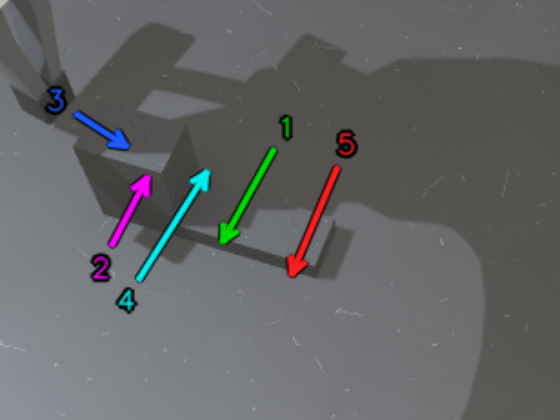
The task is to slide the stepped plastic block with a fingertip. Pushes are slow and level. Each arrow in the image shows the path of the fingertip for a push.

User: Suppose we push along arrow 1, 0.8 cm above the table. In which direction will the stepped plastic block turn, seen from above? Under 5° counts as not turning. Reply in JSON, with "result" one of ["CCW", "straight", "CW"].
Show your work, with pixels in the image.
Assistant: The push goes from (273, 150) to (222, 241).
In the image, it goes mostly down.
The center of mass is at (172, 185). Projected to the push's height, it's at (178, 202).
The push's line passes right of the center of mass.
Pushing down, right of the center of mass, turns it clockwise.
Answer: {"result": "CW"}
